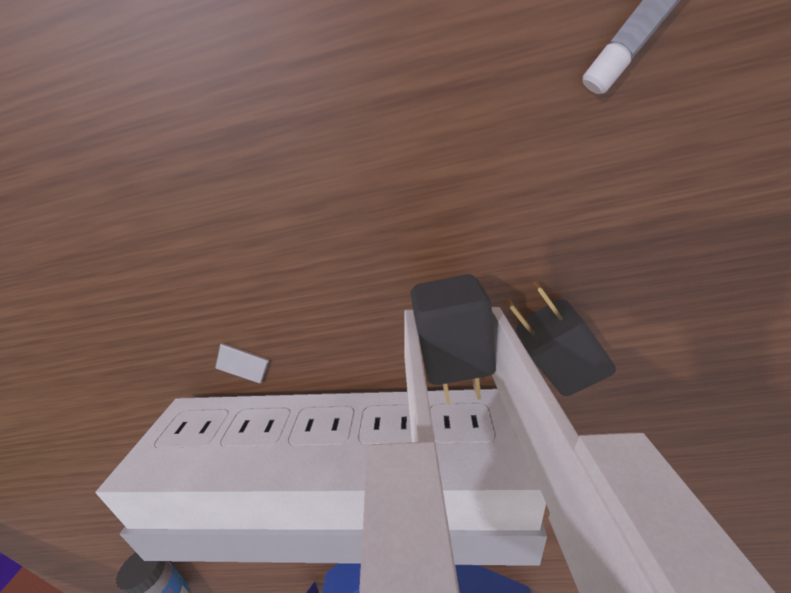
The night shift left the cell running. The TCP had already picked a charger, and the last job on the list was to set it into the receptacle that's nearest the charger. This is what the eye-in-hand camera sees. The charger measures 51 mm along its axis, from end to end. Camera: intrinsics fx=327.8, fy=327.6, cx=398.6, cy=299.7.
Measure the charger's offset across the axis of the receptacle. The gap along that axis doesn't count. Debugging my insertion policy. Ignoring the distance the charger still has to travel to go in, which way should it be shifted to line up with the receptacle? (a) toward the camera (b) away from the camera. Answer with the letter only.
b

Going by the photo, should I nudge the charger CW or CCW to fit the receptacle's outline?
Nudge it 5° CW.

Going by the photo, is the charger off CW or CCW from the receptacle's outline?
It's off 5° CCW.

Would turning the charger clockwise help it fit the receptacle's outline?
Yes.

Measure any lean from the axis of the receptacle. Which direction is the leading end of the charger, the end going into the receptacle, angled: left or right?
right

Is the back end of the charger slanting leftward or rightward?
It slants leftward.
